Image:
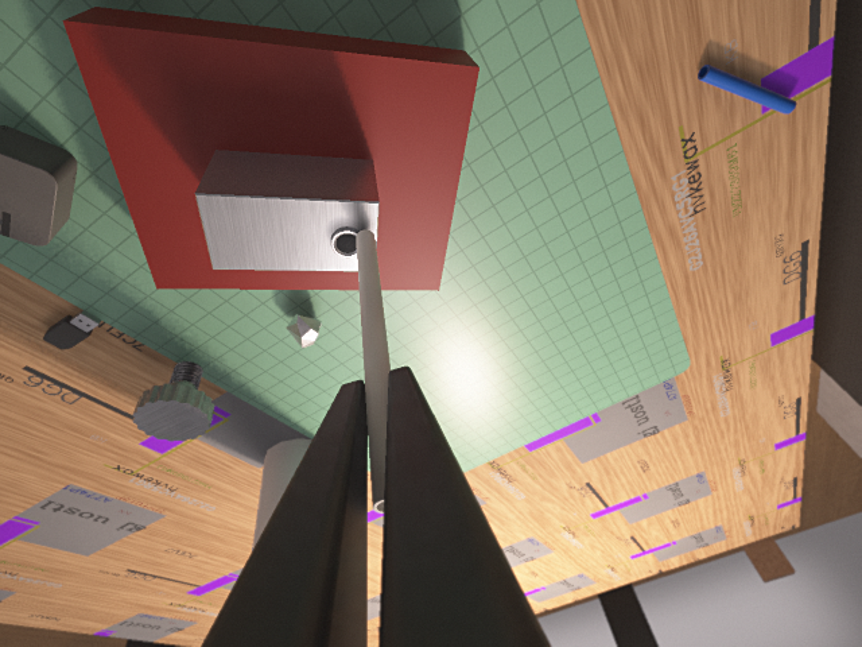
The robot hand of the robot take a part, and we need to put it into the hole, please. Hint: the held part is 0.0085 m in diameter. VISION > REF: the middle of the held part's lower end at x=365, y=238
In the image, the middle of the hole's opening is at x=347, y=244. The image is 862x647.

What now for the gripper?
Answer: Shift the part 8.1 mm left and 3.2 mm to the far side. Then slide it straight in.
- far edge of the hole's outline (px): x=348, y=254
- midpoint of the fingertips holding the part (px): x=378, y=380
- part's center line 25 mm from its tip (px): x=368, y=271
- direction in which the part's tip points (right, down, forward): [-0.15, -0.68, 0.72]
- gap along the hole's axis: 0.1 mm
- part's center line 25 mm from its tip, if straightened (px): x=368, y=271
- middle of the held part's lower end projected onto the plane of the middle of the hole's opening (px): x=365, y=237
